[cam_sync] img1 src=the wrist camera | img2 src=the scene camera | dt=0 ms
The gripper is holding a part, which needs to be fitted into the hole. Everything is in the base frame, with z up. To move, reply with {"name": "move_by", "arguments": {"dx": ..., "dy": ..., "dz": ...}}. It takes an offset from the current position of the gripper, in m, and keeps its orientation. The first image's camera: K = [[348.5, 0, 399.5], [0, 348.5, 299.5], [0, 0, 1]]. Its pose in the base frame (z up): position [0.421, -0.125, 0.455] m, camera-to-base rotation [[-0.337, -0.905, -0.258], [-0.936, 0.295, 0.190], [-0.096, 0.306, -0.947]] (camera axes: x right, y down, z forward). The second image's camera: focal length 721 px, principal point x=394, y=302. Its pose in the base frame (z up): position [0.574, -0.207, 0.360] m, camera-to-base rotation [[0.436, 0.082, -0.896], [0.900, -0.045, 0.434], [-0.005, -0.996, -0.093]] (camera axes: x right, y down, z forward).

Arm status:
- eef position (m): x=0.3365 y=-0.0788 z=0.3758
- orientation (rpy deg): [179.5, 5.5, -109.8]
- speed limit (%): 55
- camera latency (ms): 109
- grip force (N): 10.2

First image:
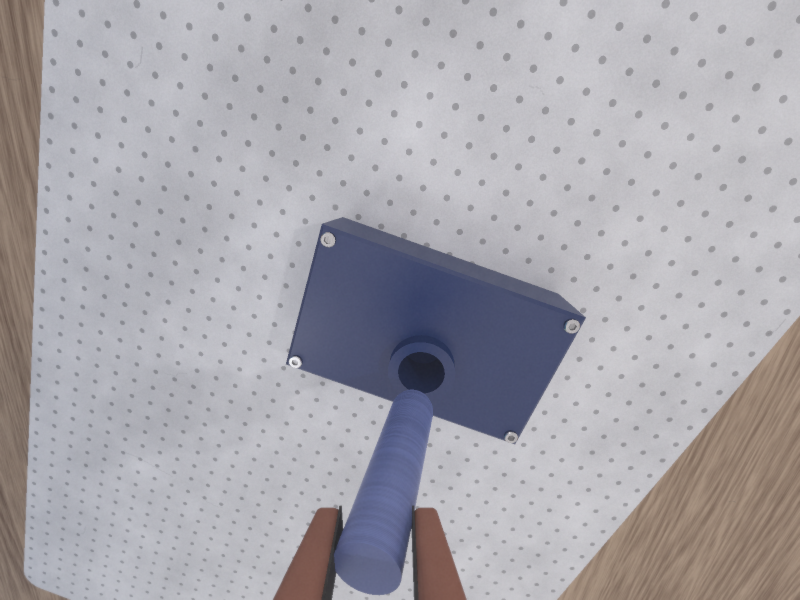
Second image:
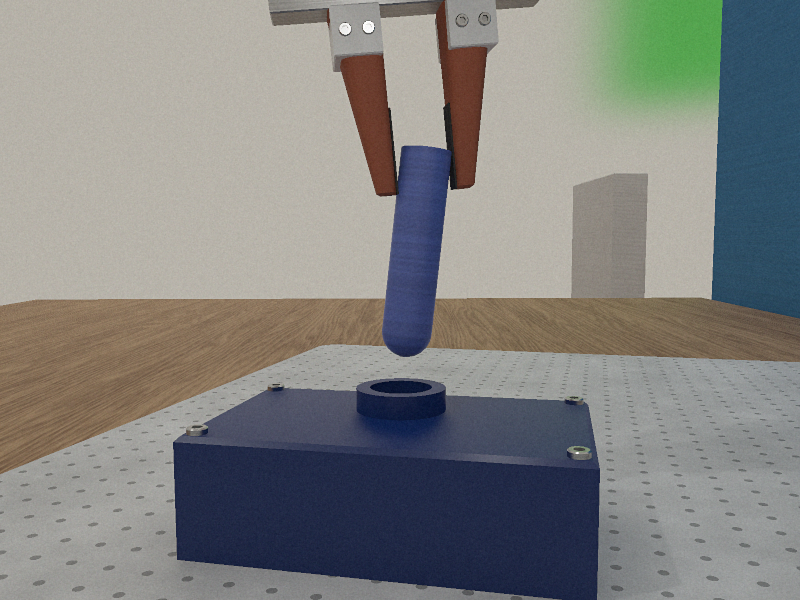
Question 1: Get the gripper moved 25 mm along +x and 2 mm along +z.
{"name": "move_by", "arguments": {"dx": 0.0250, "dy": 0.0000, "dz": 0.0020}}
